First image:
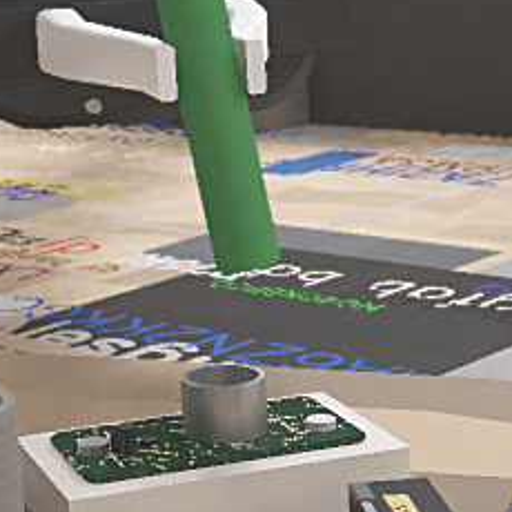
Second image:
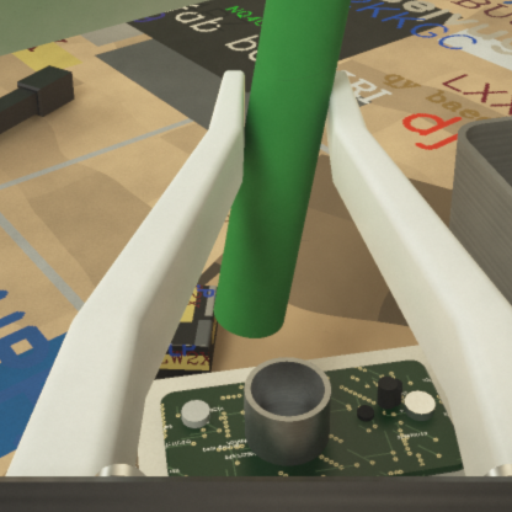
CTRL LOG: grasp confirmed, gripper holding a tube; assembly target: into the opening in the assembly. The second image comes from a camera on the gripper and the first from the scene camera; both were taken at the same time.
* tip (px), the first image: (248, 263)
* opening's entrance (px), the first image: (222, 375)
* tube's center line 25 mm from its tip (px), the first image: (227, 167)
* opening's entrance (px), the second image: (287, 387)
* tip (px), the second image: (249, 313)
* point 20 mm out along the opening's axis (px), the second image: (288, 322)
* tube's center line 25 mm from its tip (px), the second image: (266, 221)
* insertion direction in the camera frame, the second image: [0.00, 0.92, 0.39]
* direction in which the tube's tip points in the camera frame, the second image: [-0.16, 0.91, 0.38]
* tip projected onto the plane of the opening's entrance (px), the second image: (249, 403)
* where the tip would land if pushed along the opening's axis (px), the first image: (254, 366)

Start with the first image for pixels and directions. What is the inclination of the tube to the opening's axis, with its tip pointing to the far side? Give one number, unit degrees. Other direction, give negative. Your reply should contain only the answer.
2

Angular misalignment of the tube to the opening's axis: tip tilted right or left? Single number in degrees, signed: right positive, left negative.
9

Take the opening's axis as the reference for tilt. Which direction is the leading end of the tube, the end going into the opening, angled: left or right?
right

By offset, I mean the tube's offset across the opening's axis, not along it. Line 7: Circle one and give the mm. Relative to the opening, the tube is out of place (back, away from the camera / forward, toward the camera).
Back, away from the camera, 6.5 mm

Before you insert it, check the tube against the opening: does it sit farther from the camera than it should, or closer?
Farther
